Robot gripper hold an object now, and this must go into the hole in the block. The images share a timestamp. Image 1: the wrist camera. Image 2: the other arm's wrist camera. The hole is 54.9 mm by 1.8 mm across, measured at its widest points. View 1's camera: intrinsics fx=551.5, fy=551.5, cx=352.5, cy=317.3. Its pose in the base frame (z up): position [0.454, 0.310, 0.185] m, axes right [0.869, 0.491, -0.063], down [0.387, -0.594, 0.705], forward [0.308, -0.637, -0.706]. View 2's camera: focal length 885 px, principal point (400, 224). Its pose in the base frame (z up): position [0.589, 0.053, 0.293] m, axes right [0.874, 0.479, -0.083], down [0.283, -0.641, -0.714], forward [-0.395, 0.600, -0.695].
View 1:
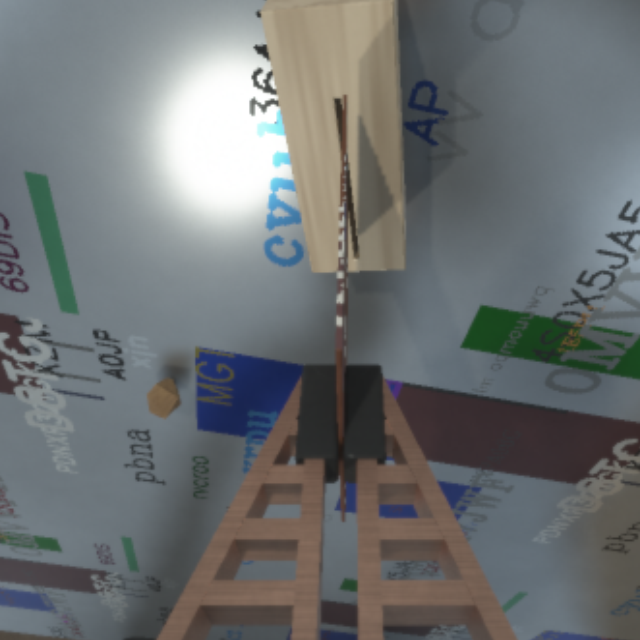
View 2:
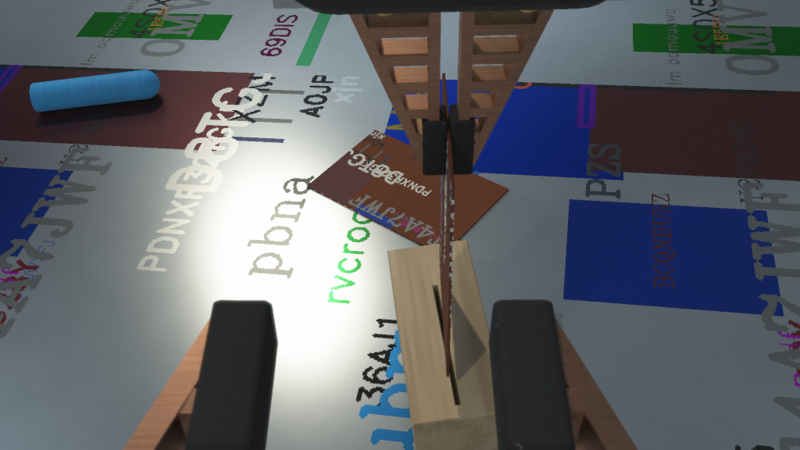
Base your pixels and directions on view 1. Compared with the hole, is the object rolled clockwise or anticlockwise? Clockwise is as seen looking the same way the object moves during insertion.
clockwise

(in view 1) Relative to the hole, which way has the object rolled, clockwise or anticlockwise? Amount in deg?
clockwise, 5.8°

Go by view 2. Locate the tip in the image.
(443, 315)

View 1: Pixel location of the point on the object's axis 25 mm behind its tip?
(345, 241)

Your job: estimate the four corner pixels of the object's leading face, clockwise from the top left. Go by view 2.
(439, 264), (441, 264), (448, 374), (446, 374)

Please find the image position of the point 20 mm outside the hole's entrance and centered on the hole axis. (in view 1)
(343, 227)

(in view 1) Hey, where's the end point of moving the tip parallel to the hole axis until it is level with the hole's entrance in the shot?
(347, 173)

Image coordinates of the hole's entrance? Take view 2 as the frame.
(445, 341)

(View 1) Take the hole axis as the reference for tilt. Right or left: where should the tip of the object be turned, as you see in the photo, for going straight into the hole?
right

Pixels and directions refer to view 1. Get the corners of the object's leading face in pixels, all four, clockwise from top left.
(343, 100), (346, 100), (348, 259), (345, 259)

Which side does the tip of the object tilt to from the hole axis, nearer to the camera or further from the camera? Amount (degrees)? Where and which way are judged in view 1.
further, 0.6°

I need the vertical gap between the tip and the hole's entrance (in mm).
8.3 mm

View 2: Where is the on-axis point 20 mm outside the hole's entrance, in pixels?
(443, 305)

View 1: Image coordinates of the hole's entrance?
(348, 188)

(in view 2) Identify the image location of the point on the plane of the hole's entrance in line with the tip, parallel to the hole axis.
(444, 330)

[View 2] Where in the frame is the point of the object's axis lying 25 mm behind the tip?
(444, 268)

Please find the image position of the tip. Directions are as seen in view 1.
(345, 188)

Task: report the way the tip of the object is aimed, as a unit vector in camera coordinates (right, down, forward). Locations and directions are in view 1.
[0.00, -0.70, 0.71]

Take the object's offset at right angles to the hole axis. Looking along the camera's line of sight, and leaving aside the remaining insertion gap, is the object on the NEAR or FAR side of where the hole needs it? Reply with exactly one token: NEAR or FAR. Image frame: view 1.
NEAR

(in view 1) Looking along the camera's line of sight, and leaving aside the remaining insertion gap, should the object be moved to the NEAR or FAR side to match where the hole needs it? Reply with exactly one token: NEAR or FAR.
FAR
